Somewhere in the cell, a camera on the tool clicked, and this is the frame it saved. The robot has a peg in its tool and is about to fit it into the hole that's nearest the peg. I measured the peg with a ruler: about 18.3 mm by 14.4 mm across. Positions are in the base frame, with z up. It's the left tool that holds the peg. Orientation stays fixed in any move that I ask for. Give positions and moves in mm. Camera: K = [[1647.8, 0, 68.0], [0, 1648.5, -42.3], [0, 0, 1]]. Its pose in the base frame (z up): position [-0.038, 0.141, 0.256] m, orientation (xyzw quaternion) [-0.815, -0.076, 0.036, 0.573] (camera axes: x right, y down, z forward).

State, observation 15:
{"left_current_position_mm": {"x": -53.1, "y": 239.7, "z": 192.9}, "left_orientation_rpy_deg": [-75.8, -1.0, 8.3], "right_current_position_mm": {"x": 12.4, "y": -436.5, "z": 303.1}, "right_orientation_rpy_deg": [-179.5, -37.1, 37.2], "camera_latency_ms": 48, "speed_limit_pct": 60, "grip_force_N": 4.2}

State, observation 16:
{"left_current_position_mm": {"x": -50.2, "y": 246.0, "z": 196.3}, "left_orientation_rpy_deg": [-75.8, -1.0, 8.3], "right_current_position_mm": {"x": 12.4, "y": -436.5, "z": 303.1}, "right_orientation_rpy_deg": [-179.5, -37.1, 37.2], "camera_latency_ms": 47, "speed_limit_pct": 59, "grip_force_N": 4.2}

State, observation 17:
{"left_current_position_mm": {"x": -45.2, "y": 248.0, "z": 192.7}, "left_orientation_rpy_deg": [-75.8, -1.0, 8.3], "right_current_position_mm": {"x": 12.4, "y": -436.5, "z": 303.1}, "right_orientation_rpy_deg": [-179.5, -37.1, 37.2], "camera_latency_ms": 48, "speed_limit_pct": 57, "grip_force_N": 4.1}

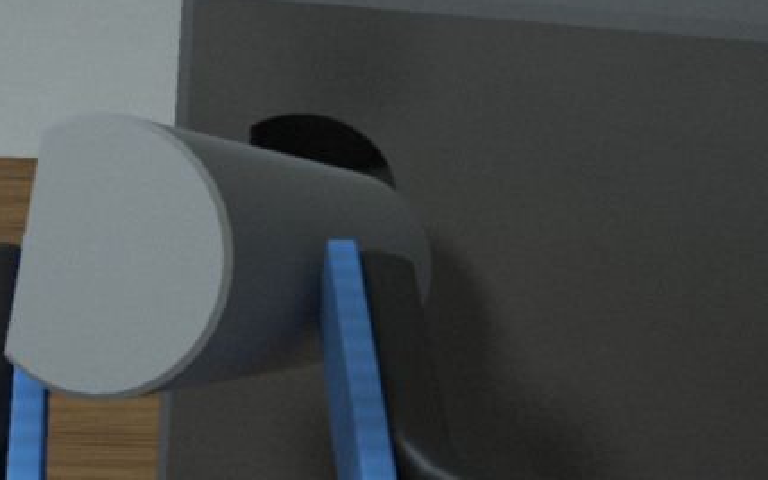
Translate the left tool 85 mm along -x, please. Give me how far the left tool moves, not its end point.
{"x": -85.0, "y": 0.0, "z": 0.0}
